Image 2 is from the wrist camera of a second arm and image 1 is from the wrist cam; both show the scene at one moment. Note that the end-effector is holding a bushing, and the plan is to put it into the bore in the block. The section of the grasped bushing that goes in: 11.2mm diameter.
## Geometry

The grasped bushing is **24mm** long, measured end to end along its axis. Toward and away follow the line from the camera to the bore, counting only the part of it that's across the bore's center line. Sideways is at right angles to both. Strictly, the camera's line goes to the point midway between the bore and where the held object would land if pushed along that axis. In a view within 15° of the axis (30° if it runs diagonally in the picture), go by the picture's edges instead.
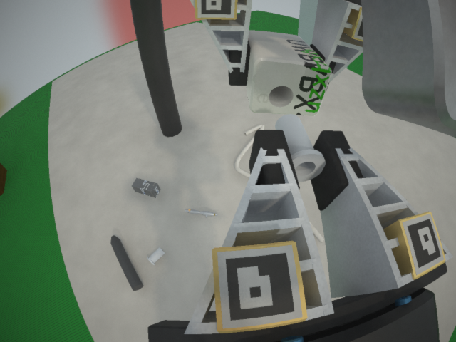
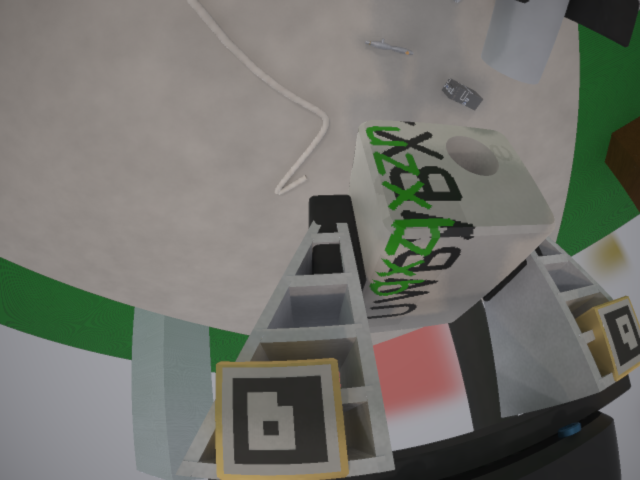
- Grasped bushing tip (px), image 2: (510, 67)

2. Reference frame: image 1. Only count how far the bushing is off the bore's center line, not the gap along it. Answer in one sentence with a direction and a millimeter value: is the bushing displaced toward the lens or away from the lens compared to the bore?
It is displaced 0.9 mm away from the lens.

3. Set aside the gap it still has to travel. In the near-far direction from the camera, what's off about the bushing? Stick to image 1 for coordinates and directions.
It's too far from the camera.
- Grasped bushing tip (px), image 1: (288, 124)
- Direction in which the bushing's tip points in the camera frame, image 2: [0.01, 0.54, 0.84]
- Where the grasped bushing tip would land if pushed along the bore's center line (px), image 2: (473, 150)
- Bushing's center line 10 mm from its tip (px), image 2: (527, 17)
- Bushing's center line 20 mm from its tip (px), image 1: (302, 160)
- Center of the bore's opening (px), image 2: (473, 154)
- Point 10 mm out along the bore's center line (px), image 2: (491, 115)

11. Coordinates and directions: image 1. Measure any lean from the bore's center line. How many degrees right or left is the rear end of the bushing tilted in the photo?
3° right.
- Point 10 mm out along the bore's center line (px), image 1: (285, 108)

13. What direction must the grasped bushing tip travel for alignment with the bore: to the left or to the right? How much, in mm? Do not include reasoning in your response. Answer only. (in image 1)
Right, 1.5 mm
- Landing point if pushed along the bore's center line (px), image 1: (278, 99)
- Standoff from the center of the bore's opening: 20.0 mm
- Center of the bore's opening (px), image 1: (281, 96)

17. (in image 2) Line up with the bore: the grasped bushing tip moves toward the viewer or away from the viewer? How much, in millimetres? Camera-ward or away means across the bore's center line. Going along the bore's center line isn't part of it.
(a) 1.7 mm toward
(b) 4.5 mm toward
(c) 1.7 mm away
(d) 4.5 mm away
a

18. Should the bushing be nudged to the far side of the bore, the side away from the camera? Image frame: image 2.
No
